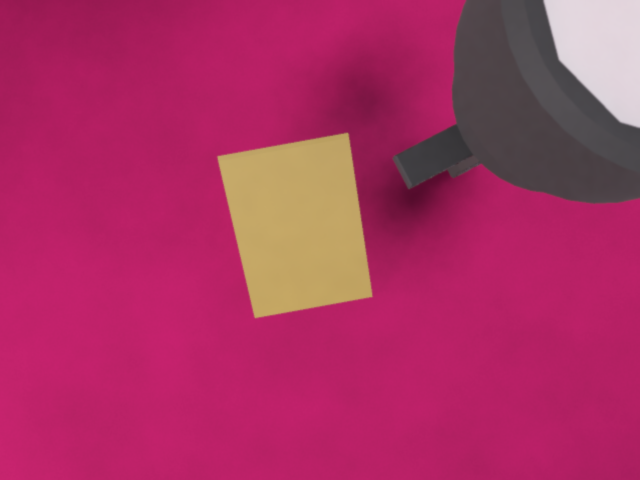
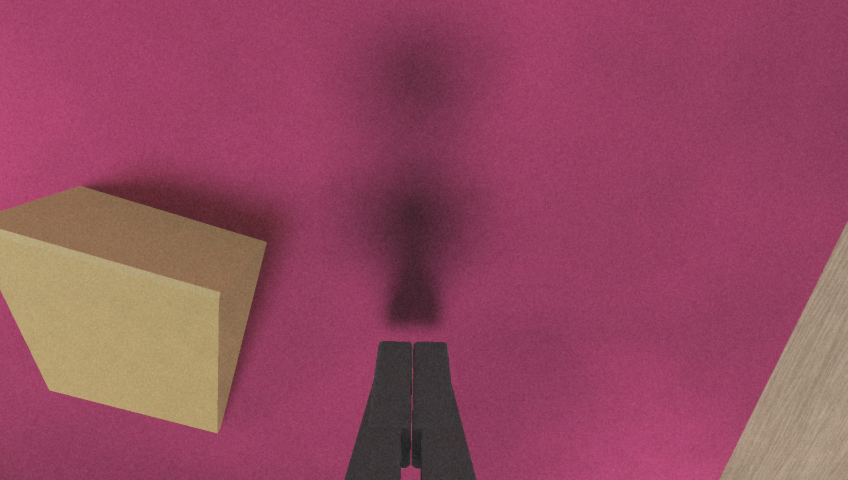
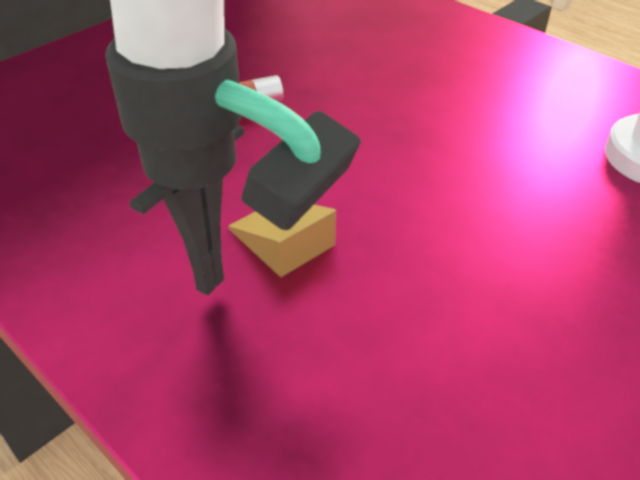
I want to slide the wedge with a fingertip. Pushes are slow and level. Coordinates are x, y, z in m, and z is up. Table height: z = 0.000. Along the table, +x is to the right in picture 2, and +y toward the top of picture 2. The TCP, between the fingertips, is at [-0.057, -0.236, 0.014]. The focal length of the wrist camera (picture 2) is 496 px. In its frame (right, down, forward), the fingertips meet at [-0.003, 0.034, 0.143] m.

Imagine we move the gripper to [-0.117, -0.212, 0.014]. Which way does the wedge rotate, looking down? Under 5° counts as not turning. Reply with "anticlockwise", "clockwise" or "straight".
anticlockwise

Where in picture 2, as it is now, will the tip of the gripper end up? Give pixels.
[191, 282]

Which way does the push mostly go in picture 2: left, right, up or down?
left

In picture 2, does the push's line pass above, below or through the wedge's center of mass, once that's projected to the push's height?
Above it
